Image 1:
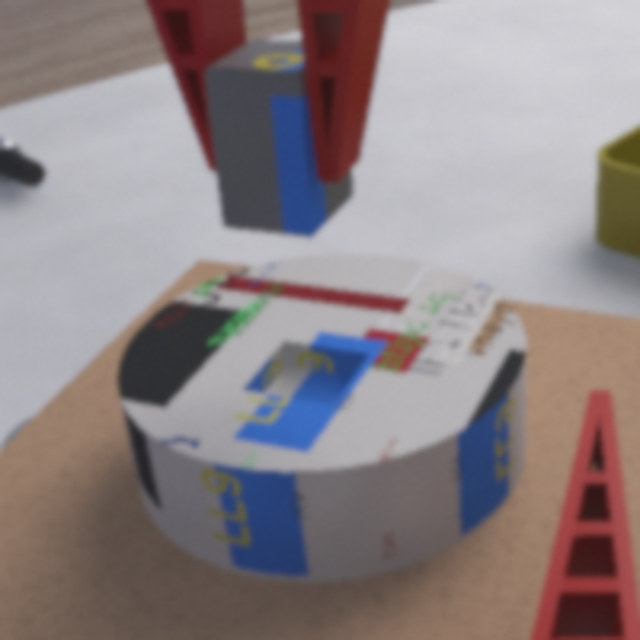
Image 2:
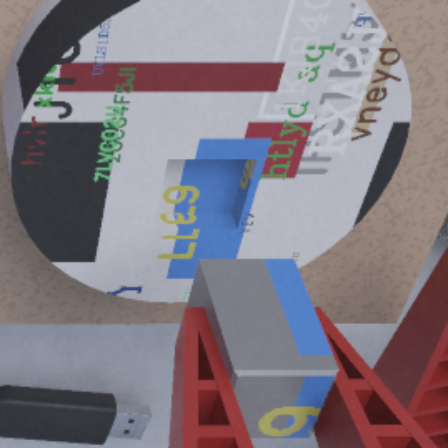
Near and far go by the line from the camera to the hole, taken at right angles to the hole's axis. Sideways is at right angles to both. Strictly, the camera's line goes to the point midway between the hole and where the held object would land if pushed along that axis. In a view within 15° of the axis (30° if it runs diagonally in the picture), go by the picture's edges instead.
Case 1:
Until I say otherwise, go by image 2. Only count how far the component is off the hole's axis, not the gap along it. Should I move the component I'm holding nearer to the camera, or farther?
I should move it farther.

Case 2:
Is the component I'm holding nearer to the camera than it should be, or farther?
It's nearer than it should be.
